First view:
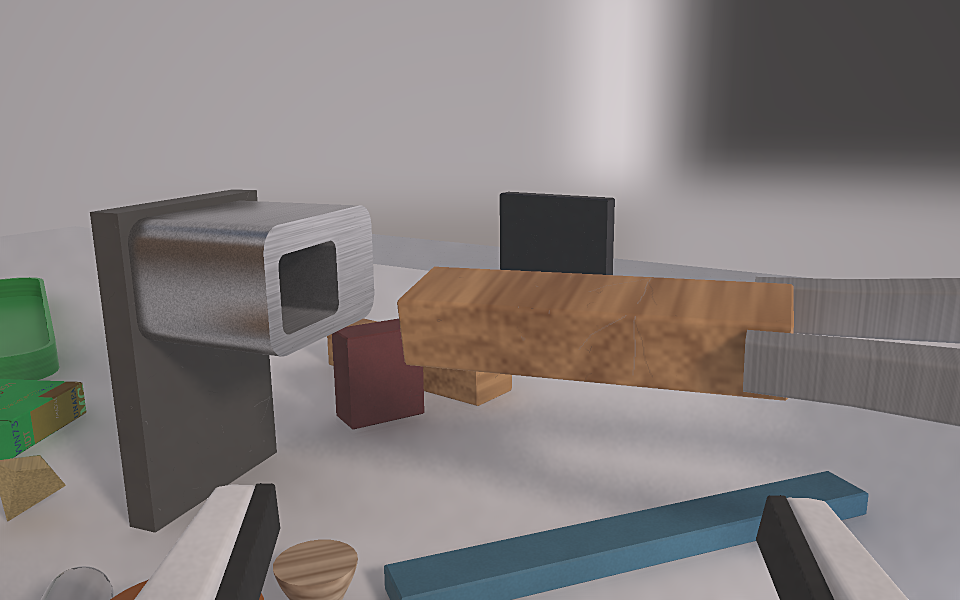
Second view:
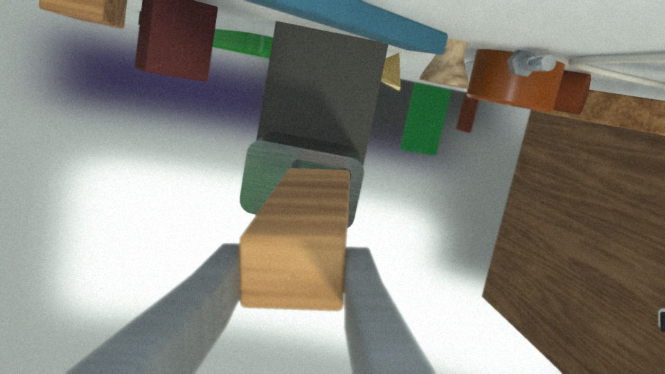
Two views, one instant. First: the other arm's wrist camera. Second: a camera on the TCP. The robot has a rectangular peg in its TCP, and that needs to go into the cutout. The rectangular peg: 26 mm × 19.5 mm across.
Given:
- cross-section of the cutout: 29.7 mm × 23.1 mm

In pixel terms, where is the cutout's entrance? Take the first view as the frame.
(310,286)
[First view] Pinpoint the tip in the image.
(419,314)
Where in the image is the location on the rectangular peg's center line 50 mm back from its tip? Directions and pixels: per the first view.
(596,326)
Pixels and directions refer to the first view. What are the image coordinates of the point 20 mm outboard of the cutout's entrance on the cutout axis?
(370,291)
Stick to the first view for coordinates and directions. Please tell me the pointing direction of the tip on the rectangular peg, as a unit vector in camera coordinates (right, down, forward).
[-0.94, -0.06, 0.34]
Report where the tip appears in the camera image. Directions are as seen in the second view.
(318,191)
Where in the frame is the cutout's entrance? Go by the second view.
(318,186)
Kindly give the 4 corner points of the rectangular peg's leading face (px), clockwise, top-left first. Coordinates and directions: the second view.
(289,169), (348,171), (347,213), (289,211)
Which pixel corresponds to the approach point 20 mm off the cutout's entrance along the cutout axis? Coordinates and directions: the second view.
(316,195)
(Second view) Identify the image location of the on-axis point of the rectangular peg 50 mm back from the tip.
(308,223)
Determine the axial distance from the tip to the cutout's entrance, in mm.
35.6 mm
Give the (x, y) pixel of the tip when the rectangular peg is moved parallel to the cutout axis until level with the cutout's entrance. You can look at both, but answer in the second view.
(321,176)
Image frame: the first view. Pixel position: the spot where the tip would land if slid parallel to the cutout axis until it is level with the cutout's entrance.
(310,303)
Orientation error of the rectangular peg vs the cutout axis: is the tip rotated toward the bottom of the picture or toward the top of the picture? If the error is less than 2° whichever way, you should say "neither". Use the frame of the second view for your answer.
neither
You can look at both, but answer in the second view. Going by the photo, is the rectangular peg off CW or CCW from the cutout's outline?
It's off 10° CCW.
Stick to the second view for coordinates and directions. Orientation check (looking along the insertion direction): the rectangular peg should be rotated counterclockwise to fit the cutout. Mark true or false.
False
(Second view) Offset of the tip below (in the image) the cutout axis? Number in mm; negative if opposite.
-5.1
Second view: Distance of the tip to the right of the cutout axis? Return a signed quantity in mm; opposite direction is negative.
+1.5
